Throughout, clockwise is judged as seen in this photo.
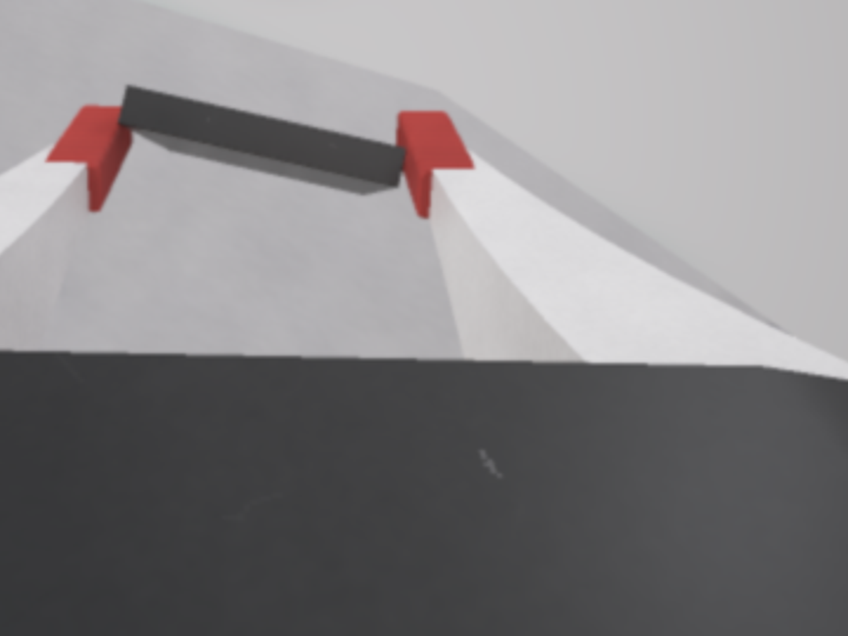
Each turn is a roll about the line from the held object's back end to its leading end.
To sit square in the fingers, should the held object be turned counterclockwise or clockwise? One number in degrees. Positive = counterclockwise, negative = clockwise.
12
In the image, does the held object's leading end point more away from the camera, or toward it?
Away
